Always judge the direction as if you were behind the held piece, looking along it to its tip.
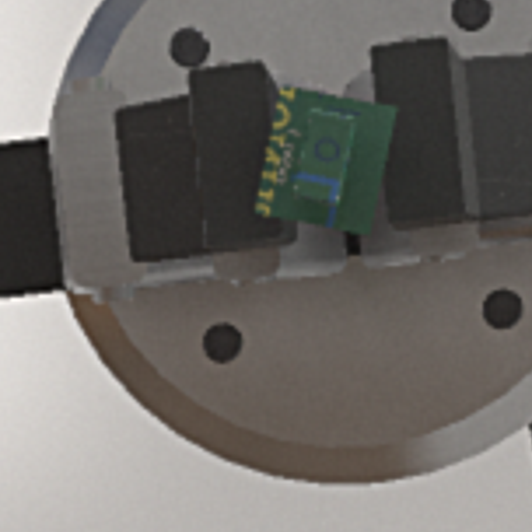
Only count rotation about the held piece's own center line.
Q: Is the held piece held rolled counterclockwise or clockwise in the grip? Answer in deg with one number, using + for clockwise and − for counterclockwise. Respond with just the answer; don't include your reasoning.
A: -18
